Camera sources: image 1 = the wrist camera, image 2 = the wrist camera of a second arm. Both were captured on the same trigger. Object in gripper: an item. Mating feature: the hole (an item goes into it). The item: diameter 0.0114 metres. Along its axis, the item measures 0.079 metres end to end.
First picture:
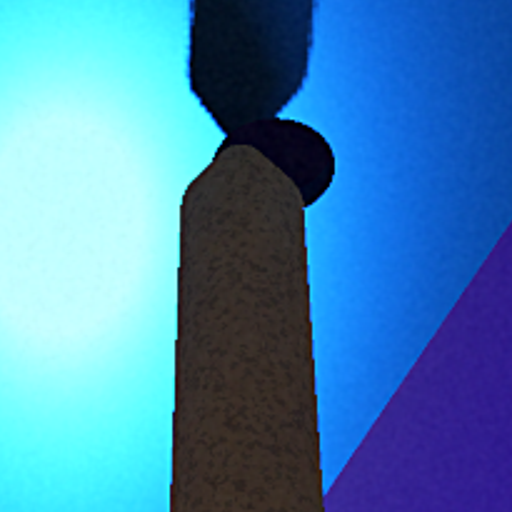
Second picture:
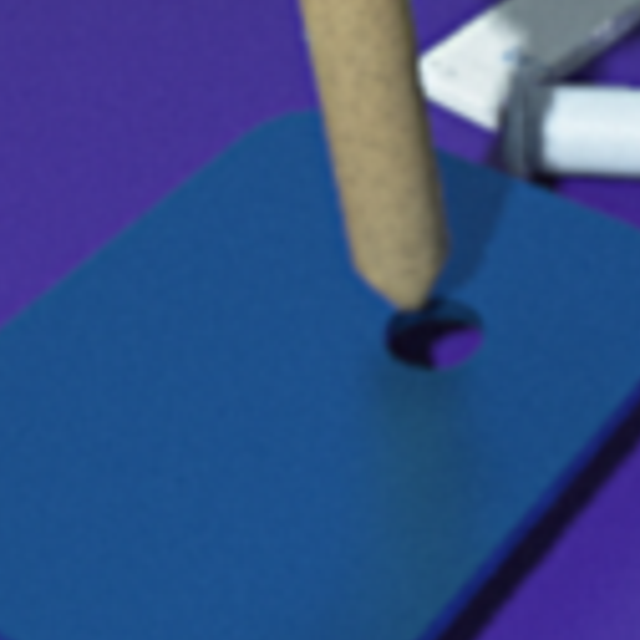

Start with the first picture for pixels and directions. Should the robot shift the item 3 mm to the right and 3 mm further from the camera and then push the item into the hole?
No. Swing the item's rear end 3° to the right, pivoting on its tip. Then make that move, and slide it straight in.
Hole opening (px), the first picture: (273, 168)
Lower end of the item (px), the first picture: (241, 163)
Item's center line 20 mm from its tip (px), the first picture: (243, 310)
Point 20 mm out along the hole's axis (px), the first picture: (291, 313)
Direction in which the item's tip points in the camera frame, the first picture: [0.04, -0.45, 0.89]
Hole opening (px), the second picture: (433, 333)
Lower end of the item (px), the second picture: (409, 295)
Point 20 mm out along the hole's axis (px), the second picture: (419, 204)
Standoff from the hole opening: 3 mm
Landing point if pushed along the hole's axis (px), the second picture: (411, 313)
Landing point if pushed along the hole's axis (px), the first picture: (239, 144)

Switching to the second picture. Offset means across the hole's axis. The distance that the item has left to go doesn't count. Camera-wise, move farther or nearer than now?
Nearer

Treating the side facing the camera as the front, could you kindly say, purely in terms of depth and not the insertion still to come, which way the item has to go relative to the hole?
Toward the front

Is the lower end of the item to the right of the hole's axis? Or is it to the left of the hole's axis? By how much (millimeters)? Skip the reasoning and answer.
Left, 2 mm
